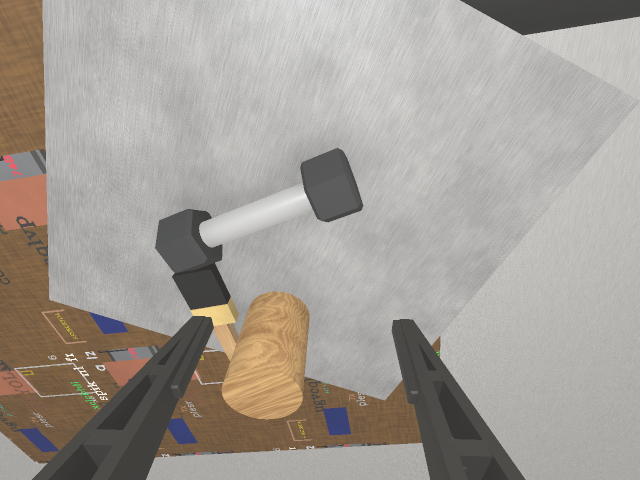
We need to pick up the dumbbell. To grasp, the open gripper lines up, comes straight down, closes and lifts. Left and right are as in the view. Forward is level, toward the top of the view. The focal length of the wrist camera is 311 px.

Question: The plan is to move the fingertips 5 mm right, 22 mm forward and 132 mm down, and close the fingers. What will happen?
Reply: The fingers miss it, and close on air.

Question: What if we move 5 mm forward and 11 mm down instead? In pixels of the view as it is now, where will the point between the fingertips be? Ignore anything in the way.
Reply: (303, 291)

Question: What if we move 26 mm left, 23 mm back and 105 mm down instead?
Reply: (277, 237)

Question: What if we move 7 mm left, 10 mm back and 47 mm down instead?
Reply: (297, 271)

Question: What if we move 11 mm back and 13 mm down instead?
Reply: (305, 320)
